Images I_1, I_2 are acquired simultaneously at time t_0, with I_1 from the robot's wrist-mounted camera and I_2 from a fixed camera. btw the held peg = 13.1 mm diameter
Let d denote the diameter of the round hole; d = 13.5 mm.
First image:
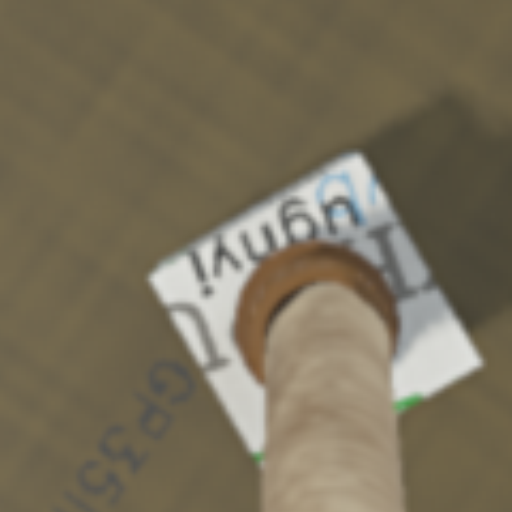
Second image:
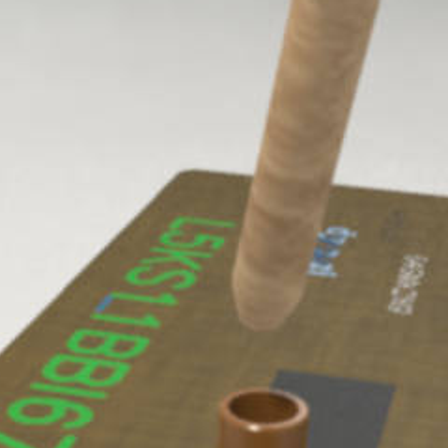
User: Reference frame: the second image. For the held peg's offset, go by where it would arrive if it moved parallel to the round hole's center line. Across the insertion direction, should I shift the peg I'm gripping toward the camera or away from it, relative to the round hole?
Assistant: I should shift it toward the camera.
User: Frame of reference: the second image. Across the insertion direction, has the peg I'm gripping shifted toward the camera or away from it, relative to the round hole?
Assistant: It has shifted away from the camera.
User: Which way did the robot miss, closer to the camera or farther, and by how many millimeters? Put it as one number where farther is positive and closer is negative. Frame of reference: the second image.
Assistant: +4 mm
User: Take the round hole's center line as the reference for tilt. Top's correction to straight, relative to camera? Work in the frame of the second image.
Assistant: 20° away from the camera.
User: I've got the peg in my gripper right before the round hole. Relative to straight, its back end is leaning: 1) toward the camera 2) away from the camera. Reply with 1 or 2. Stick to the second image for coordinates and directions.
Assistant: 1
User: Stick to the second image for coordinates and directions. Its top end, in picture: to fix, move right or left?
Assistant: left
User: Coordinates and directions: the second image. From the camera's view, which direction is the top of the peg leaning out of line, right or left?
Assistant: Right
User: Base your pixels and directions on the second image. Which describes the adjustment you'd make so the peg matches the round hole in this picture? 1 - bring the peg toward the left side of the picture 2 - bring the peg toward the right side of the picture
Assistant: 2
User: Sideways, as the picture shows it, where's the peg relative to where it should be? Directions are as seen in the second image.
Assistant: Too far left
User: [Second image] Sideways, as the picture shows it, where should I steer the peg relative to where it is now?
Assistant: Further right
